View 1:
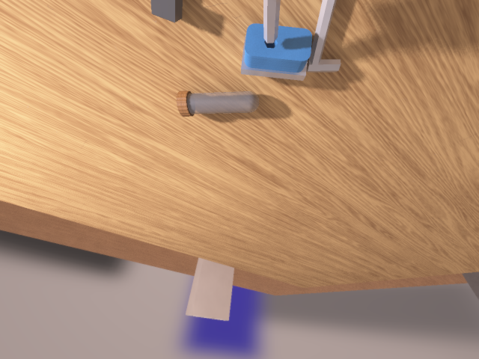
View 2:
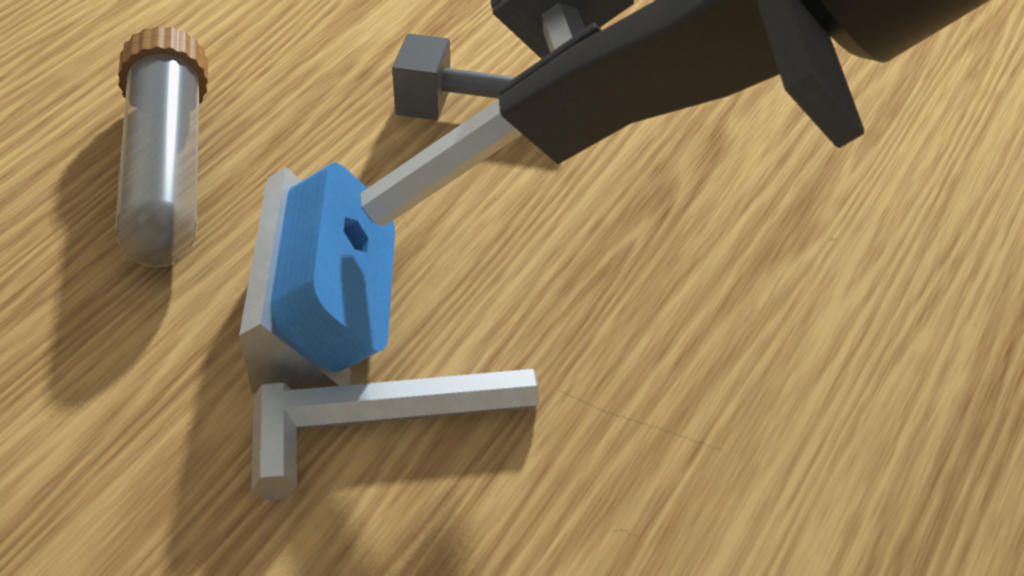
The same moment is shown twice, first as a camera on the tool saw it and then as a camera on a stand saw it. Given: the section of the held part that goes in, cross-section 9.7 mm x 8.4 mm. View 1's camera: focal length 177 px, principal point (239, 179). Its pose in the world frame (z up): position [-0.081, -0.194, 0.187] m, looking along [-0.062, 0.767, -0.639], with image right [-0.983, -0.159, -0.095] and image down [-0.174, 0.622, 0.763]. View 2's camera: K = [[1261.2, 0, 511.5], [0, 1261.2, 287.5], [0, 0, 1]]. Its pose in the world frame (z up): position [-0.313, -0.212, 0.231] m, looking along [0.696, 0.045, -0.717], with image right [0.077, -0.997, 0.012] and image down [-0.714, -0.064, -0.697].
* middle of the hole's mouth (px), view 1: (270, 42)
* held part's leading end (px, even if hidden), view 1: (270, 38)
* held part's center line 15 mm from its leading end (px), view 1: (271, 17)
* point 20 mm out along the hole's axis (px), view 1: (276, 16)
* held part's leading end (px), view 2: (370, 211)
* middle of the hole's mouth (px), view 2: (356, 234)
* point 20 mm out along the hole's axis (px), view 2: (421, 198)
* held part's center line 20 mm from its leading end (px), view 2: (436, 166)
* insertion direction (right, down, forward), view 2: [-0.82, 0.41, 0.40]
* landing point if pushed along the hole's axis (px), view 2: (347, 223)
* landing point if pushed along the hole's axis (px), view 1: (269, 46)

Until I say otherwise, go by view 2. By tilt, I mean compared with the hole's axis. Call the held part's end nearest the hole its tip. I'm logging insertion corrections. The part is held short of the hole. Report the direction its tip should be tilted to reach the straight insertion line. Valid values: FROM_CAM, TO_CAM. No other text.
FROM_CAM

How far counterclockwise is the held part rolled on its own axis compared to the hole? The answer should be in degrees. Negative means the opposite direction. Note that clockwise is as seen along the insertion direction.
3.8

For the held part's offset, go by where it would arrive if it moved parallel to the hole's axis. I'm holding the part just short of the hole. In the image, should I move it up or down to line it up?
down

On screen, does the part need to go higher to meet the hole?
No

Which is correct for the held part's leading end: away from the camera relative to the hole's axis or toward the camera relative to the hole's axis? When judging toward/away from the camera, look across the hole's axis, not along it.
toward

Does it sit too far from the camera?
No.

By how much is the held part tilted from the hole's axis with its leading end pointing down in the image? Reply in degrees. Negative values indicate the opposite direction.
4.2

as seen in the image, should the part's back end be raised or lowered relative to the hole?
it should be lowered.
